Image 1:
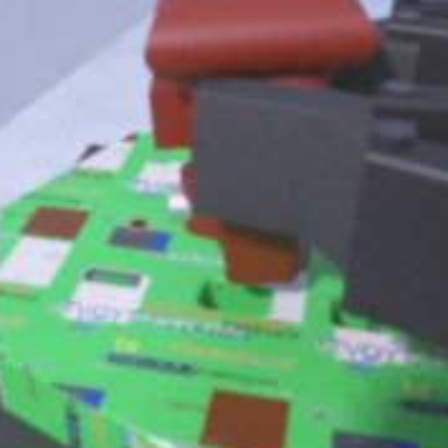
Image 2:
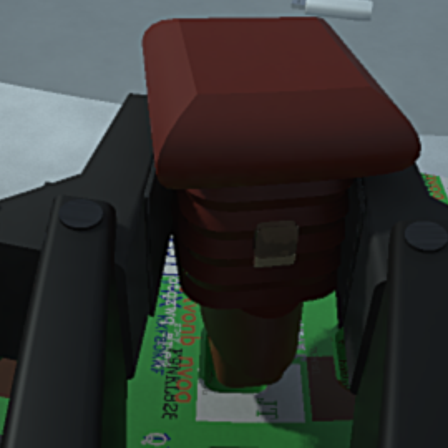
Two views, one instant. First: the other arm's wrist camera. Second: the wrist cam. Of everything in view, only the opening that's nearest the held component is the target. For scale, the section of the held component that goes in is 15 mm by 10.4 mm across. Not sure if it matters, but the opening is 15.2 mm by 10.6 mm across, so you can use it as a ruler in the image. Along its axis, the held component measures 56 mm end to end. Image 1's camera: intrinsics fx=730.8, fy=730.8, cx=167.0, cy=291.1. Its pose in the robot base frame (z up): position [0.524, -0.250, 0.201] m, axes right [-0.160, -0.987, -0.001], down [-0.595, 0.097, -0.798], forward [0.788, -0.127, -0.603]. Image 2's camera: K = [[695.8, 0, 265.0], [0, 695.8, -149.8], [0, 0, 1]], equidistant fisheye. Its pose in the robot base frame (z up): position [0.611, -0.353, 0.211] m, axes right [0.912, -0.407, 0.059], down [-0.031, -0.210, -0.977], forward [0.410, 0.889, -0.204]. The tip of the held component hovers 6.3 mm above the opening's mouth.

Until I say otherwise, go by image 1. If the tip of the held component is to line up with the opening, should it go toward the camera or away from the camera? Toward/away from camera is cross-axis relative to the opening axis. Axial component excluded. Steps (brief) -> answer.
Image 1: leading end at [260, 270], opening at [237, 295]
Image 2: leading end at [244, 355], opening at [235, 356]
Let g be the gap along the axis, d the offset away from image 1's camera, and s the offset to the right in image 1
s ≈ 4.5 mm
In image 1 it looks 5.4 mm out along the axis: 0.8 g + 0.6 d - 0.01 s = 5.4
In image 2 it looks 1.3 mm across the axis (right is positive): 0.99 d + 0.14 s = 1.3
Solving: g = 6.3 mm, d = 0.7 mm
So: Toward
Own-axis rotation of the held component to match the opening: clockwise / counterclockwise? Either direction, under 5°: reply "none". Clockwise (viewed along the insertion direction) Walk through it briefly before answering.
Across its leading end, its midline runs from [226, 272] to [295, 269]
Matched to the opening, that would run from [226, 268] to [295, 272]
So it's rolled about 10° counterclockwise
So: Clockwise
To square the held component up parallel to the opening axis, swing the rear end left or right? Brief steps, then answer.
Leading end at [260, 270]
50 mm back along its center line: [255, 22]
If it were straight, that would be at [283, 23]
The difference has a component of 28.5 px left
At about 6.08 px/mm, that's 28.5 / 6.08 = 4.7 mm
Its rear end leans asin(4.7 / 50) = 5° that way, so its leading end points right
So: Right
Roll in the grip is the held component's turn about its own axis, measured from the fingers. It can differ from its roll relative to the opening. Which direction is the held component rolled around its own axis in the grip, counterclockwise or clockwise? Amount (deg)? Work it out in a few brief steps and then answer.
Across its leading end, its midline runs from [226, 272] to [295, 269]
Square in the fingers, that would run from [227, 267] to [295, 273]
So it's rolled about 13° counterclockwise
So: Counterclockwise, 13°
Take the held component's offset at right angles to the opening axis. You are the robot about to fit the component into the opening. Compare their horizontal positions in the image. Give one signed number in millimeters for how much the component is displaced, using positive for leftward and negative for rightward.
-4.5 mm
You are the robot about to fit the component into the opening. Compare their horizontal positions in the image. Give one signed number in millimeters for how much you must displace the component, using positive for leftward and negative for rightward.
+4.5 mm
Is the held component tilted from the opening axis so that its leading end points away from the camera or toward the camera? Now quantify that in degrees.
Toward, 1°
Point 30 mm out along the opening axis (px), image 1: [246, 167]
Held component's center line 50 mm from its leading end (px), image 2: [261, 93]
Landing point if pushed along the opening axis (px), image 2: [242, 376]
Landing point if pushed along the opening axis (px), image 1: [258, 294]
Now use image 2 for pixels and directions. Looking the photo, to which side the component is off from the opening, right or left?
Right
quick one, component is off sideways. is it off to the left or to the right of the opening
to the right
